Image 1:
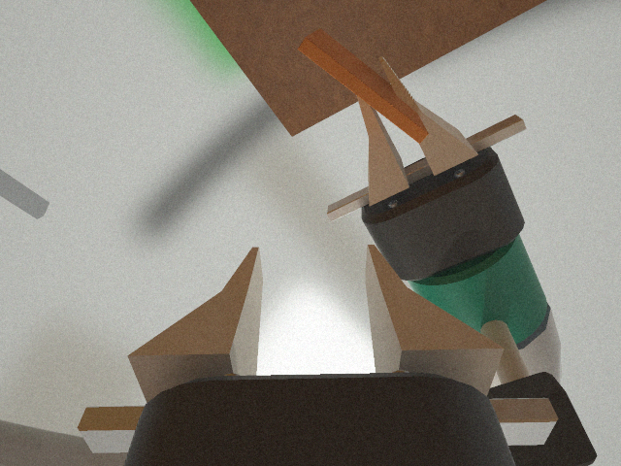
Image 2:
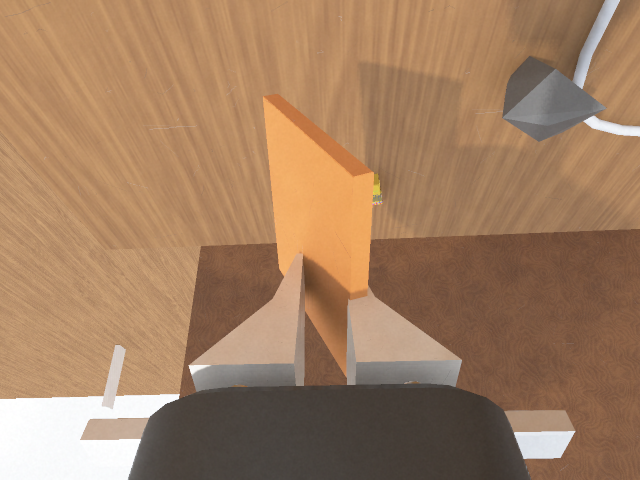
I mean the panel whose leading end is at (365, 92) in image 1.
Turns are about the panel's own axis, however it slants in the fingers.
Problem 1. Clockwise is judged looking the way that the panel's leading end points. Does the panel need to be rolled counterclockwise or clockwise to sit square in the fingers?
counterclockwise
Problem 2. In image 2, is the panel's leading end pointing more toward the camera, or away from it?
toward
